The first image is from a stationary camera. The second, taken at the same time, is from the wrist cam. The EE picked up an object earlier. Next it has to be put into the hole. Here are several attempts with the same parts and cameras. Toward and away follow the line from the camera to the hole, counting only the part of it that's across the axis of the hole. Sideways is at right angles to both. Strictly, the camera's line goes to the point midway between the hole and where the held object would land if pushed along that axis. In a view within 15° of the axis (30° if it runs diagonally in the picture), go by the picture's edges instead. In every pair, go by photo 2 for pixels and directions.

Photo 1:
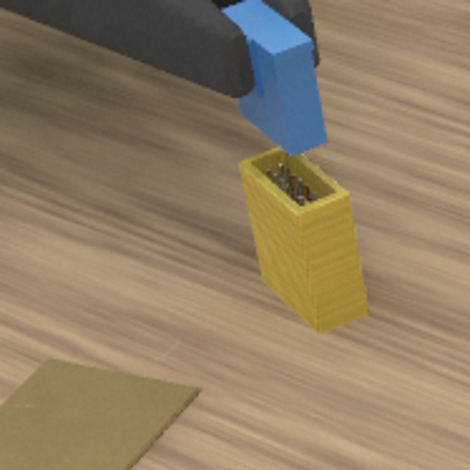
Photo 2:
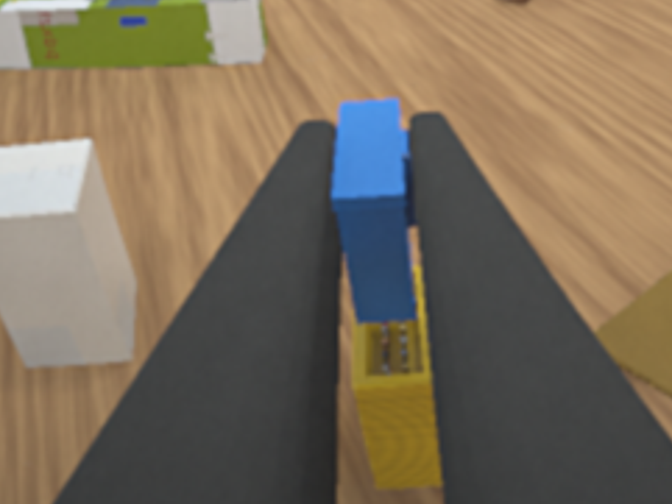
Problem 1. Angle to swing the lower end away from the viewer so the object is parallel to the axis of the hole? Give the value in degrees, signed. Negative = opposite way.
0.0
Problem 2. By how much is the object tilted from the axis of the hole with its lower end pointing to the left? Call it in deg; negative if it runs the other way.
0.0
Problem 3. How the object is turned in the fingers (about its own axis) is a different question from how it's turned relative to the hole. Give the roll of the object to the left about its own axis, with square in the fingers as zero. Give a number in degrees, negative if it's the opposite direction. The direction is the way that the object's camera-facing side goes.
0.0
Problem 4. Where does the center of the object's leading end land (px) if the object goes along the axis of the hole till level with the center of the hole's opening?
[392, 321]
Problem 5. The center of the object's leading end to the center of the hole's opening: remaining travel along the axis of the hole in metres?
0.0115 m

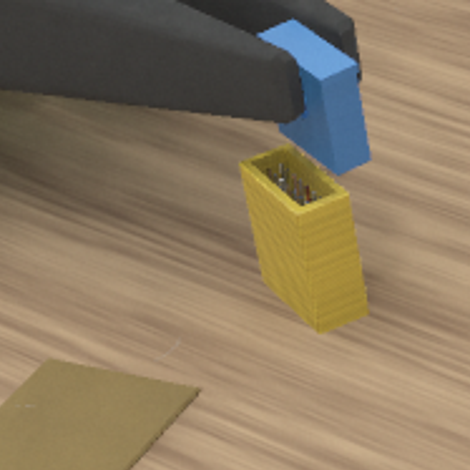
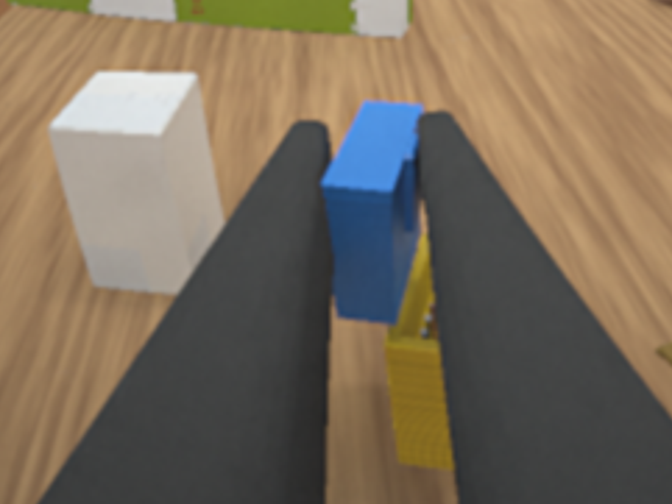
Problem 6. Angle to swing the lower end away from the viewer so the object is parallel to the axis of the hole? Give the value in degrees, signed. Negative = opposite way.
1.8
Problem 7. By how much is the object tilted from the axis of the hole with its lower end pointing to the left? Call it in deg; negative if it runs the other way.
2.2
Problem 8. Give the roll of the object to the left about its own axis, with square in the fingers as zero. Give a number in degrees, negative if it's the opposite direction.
11.4
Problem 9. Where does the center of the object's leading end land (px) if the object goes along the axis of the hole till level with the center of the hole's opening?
[383, 287]
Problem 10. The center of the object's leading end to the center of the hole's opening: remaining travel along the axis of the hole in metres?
0.0029 m

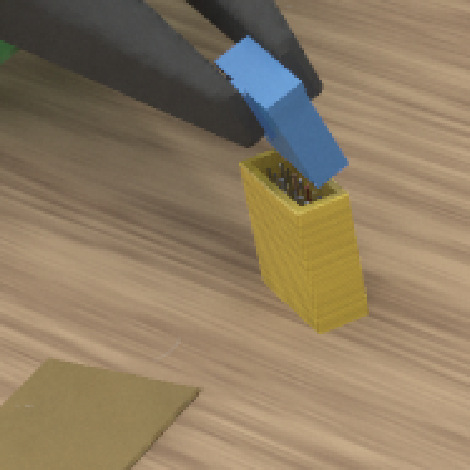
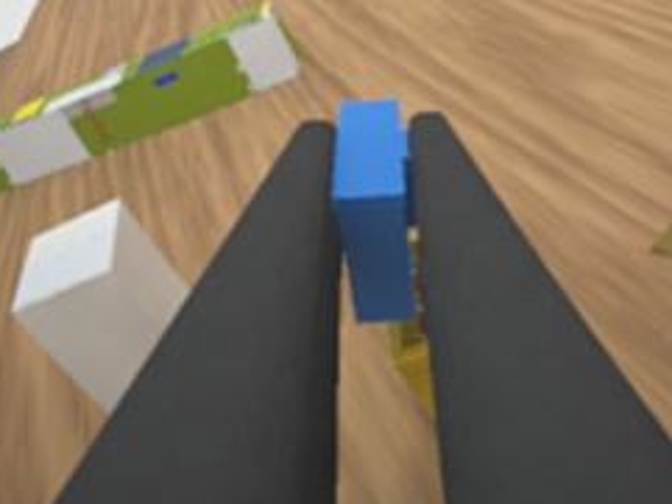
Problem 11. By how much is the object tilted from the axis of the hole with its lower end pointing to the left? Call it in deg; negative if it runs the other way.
19.1
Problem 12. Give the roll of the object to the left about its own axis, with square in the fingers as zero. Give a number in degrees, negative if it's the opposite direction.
0.0
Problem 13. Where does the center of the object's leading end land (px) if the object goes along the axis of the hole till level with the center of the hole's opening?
[397, 289]
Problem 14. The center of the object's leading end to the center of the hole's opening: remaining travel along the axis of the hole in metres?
0.0046 m

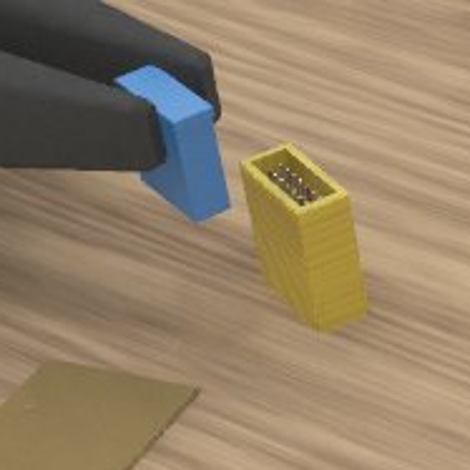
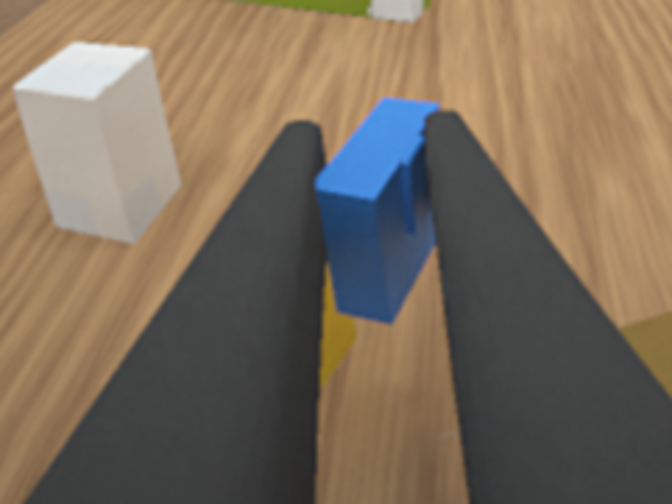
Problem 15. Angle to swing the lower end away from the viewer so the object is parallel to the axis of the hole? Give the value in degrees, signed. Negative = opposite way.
0.0
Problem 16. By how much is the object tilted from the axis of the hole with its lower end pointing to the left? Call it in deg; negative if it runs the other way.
0.0
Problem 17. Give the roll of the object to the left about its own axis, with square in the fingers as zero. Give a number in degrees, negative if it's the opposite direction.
22.4
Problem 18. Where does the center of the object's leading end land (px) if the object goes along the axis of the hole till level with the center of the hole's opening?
[397, 293]
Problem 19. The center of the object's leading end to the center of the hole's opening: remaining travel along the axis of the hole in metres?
0.0053 m
